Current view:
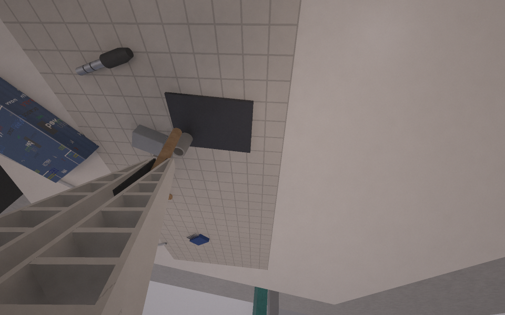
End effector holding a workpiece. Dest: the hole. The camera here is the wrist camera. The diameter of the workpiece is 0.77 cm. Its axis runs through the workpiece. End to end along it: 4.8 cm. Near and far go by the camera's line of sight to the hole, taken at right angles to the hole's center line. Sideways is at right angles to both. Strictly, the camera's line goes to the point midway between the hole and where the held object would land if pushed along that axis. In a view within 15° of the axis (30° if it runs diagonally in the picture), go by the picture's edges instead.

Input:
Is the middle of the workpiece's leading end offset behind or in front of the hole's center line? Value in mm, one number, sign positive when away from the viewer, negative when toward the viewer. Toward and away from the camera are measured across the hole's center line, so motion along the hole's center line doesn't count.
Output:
-24.5
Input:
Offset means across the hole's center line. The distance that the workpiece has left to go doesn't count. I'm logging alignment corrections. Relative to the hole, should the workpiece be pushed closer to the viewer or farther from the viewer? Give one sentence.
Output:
It should be pushed farther from the viewer.
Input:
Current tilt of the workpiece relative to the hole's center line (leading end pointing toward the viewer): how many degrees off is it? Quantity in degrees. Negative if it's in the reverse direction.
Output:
-4
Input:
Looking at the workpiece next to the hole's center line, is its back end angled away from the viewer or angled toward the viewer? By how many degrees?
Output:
4 degrees toward
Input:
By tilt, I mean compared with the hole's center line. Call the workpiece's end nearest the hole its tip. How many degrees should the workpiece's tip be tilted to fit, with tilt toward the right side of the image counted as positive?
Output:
4°
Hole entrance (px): (178, 151)
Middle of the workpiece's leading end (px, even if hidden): (177, 131)
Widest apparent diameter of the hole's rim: 11 px
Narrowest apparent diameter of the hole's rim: 7 px
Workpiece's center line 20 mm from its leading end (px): (169, 146)
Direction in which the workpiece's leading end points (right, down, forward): [0.01, -0.66, 0.75]
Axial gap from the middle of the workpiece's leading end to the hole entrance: 2.8 mm
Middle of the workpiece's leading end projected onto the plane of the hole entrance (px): (178, 129)
